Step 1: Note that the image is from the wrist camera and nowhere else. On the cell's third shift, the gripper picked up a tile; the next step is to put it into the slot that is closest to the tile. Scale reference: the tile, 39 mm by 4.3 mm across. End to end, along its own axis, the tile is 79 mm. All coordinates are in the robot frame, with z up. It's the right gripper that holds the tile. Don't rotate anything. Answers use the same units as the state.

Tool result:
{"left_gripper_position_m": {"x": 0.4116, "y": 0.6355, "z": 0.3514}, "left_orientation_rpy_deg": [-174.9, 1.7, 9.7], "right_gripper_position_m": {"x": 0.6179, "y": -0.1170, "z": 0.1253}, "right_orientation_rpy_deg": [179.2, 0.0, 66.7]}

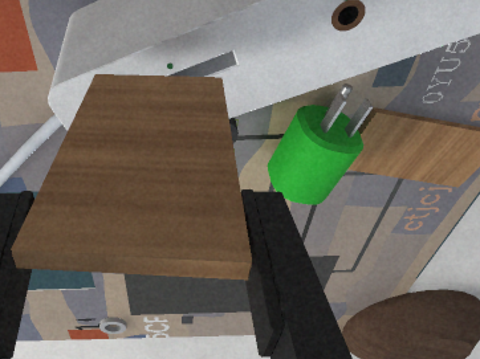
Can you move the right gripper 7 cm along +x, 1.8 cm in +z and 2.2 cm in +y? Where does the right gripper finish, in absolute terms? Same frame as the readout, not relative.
{"x": 0.6879, "y": -0.0950, "z": 0.1433}
